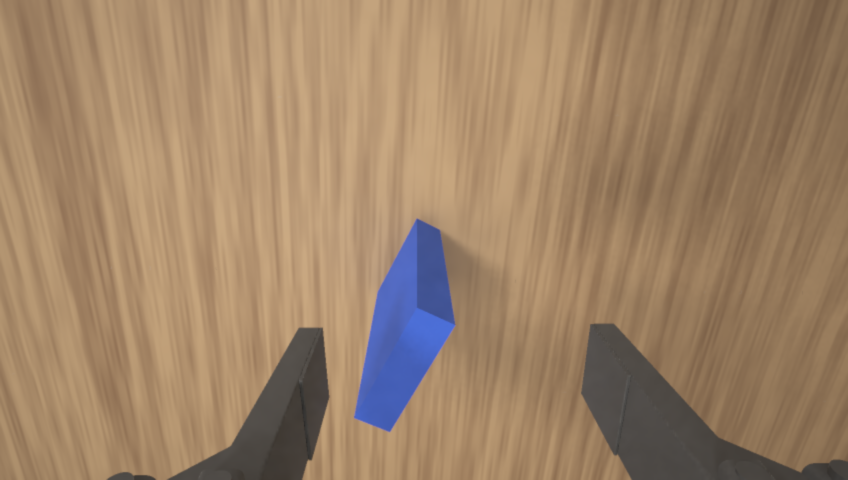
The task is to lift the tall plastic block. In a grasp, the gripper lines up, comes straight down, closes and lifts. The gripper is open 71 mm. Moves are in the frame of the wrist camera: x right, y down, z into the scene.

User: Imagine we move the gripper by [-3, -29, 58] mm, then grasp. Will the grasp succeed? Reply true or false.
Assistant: false

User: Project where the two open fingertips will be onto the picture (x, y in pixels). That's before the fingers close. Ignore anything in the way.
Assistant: [349, 251] and [524, 249]

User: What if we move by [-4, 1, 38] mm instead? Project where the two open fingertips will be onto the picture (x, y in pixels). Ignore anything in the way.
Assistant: [337, 335] and [534, 332]

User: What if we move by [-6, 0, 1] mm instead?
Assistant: [303, 362] and [561, 358]

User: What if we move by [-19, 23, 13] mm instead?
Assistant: [272, 427] and [506, 423]

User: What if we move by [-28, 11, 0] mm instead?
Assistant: [223, 402] and [482, 397]
